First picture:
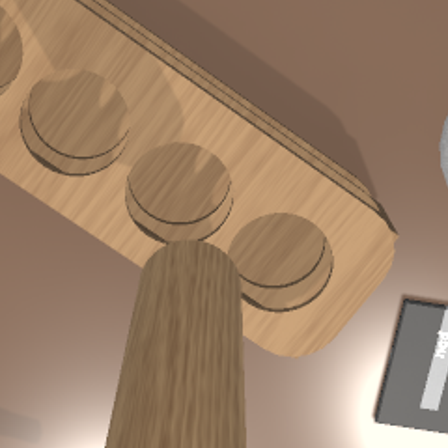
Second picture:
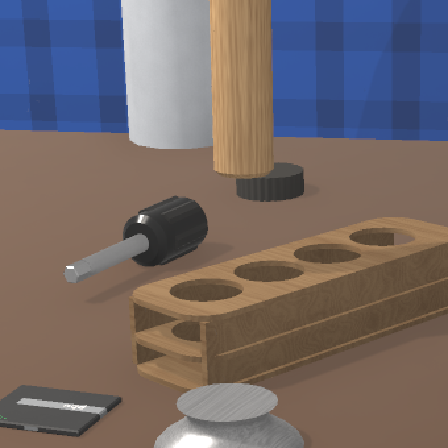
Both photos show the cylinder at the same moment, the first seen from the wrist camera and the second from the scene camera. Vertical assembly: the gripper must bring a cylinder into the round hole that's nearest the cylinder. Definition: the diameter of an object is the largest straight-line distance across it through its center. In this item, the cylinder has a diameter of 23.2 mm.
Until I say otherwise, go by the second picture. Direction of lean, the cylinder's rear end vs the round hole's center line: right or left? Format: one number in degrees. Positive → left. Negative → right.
-1
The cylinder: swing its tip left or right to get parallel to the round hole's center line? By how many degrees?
1° right
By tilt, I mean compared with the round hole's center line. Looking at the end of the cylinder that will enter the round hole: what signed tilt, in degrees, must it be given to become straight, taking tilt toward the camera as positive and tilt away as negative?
-2°
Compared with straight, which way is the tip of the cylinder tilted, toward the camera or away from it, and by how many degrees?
Toward the camera, 2°
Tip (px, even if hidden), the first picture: [190, 284]
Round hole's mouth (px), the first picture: [179, 194]
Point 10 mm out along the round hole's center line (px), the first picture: [178, 206]
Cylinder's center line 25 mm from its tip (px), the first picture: [186, 331]
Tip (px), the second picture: [244, 173]
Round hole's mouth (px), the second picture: [269, 270]
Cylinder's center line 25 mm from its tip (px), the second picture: [242, 108]
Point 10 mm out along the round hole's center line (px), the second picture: [268, 246]
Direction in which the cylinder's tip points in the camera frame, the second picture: [0.01, 0.94, 0.34]
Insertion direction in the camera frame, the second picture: [0.02, 0.93, 0.37]
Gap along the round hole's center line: 39.9 mm
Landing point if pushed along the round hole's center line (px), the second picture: [247, 272]
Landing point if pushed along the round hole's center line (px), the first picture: [189, 224]
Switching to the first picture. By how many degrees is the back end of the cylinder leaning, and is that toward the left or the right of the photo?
2°, toward the left.
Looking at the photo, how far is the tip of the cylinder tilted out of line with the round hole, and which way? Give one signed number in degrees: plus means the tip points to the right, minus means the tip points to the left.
2°
